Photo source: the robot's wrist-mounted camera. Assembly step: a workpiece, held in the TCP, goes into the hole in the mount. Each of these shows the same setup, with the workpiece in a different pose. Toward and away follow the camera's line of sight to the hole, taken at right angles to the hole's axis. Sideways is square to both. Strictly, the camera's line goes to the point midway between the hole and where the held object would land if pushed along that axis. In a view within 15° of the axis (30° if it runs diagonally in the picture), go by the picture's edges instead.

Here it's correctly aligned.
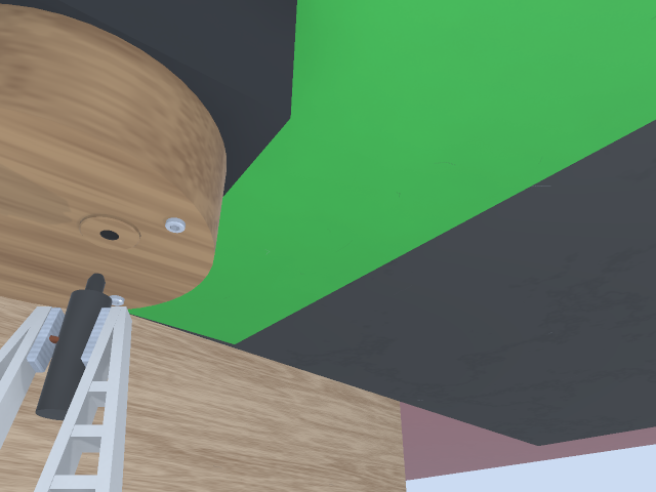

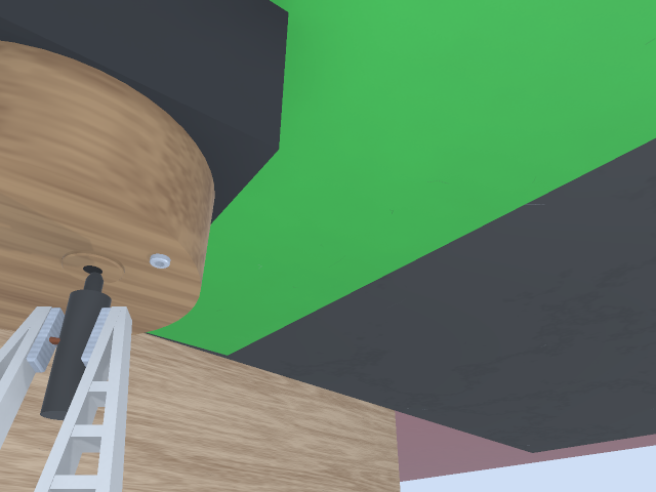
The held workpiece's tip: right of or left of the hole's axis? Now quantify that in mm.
right, 1 mm
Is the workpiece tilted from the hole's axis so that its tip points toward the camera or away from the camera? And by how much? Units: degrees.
toward, 1°
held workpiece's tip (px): [96, 274]
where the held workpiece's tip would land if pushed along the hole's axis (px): [99, 264]

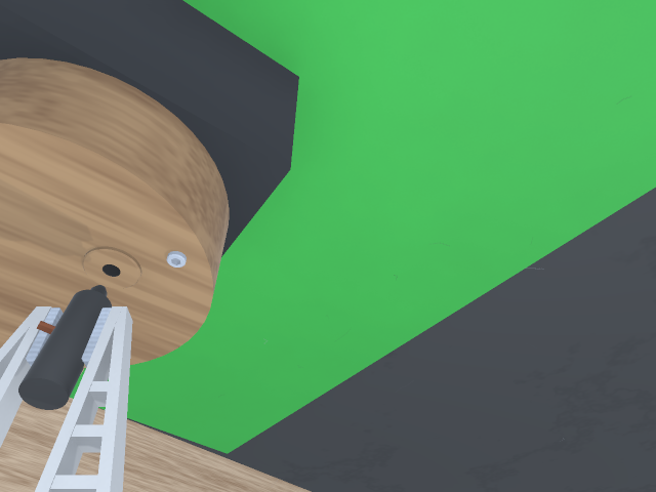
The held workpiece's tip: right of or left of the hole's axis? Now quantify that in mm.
left, 1 mm
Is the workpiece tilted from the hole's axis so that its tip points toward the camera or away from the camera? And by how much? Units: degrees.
away, 9°
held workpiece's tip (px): [100, 288]
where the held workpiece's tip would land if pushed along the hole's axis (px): [110, 266]

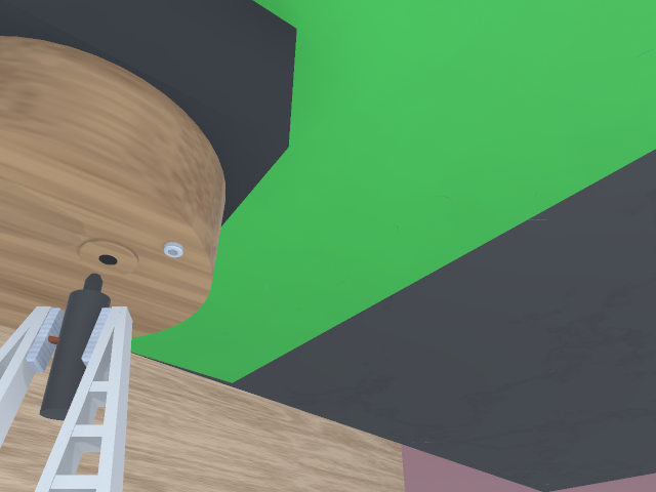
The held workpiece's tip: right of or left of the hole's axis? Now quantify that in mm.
left, 2 mm
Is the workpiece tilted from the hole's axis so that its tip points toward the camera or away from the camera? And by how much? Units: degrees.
toward, 2°
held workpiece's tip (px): [95, 275]
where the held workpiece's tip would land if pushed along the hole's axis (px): [103, 251]

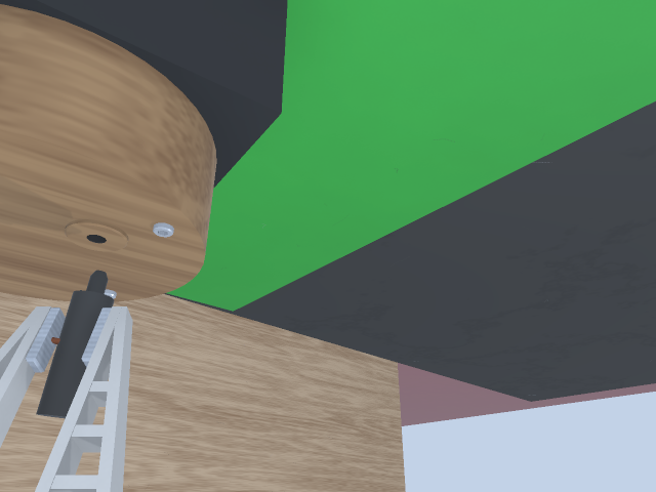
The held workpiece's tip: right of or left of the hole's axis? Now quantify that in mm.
right, 3 mm
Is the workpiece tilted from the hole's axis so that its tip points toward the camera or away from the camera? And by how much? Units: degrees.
toward, 6°
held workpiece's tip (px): [100, 272]
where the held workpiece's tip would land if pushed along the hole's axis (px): [108, 237]

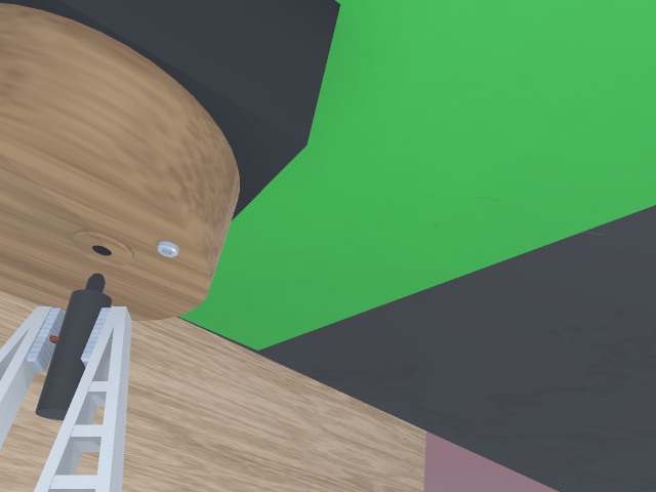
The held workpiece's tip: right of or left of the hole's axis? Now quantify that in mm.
right, 2 mm
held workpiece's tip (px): [98, 275]
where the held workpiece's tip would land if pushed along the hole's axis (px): [106, 257]
